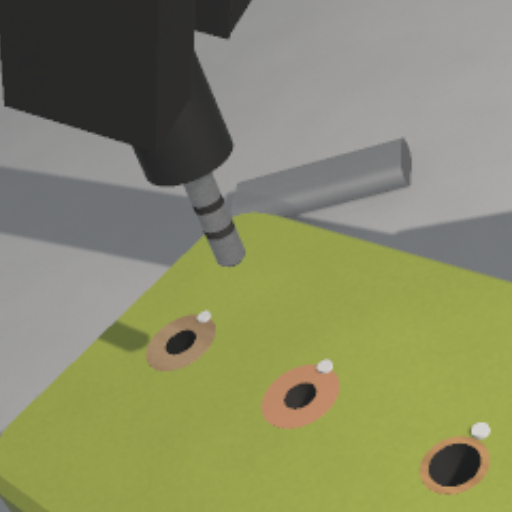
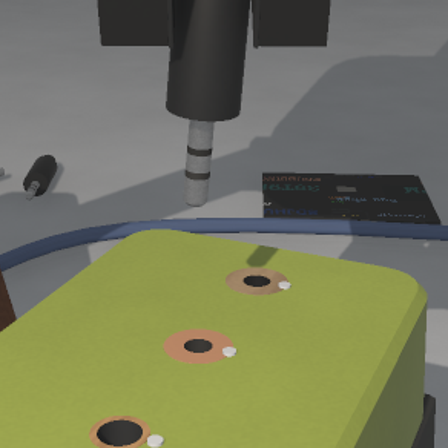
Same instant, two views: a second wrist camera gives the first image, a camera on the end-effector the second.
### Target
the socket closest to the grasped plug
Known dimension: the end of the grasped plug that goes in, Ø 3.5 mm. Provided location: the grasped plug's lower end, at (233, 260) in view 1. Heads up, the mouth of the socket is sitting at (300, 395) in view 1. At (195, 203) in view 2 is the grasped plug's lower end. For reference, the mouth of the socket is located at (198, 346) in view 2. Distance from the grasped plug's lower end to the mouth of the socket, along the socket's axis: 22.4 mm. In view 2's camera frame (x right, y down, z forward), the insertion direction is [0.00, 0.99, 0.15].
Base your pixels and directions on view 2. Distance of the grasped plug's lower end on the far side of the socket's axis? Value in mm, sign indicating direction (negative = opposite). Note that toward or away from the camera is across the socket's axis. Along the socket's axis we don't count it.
-1.5
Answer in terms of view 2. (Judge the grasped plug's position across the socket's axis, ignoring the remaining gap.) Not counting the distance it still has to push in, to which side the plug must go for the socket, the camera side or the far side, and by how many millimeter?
To the far side, 1.5 mm.
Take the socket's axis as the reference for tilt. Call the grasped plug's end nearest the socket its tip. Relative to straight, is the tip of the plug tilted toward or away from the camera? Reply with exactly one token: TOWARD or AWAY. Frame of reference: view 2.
AWAY
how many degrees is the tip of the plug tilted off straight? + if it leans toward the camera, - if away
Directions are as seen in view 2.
-3°
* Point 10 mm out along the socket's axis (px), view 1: (266, 336)
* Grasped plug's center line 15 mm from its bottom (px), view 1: (185, 151)
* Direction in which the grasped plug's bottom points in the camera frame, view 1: [0.38, 0.86, 0.33]
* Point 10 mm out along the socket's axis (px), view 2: (198, 281)
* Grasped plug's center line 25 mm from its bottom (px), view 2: (209, 32)
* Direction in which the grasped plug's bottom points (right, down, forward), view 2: [-0.08, 0.98, 0.19]
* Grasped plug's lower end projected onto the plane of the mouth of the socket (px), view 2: (195, 351)
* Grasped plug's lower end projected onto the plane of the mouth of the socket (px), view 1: (310, 398)
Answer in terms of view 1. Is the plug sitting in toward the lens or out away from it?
in
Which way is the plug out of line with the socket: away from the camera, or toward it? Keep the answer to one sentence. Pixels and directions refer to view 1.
It is out of line toward the camera.
